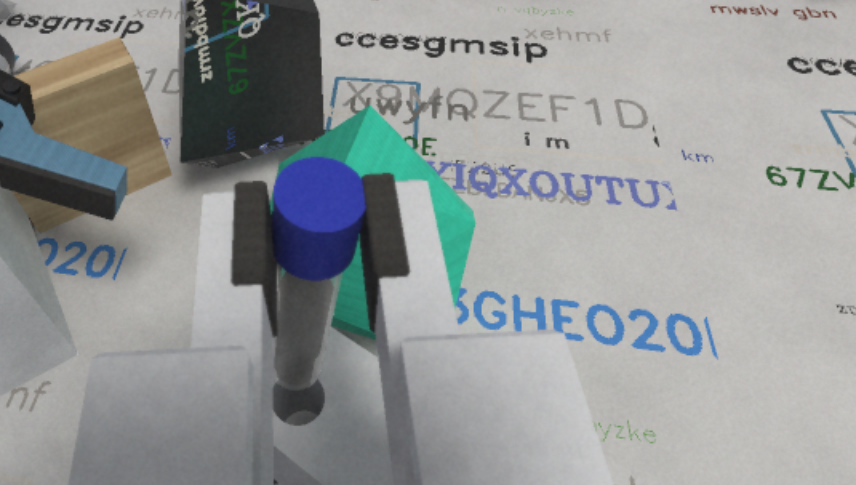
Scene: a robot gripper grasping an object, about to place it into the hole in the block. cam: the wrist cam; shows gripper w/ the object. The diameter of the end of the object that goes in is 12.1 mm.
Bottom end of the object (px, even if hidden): (294, 366)
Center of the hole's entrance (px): (297, 397)
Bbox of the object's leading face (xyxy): [271, 344, 317, 389]
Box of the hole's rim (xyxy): [270, 370, 324, 425]
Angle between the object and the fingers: 91.0°
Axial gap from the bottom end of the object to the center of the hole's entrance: 10.0 mm
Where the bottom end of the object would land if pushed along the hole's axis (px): (297, 382)

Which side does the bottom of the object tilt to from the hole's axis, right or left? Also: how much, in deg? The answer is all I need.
Left, 6.9°

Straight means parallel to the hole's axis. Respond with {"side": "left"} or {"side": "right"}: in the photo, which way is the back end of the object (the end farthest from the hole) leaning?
{"side": "right"}

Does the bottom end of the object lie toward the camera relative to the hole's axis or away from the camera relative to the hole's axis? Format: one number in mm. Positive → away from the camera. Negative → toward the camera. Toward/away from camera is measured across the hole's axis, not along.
+3.6

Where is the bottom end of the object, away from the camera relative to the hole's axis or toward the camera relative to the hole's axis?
Away
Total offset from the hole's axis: 3.6 mm
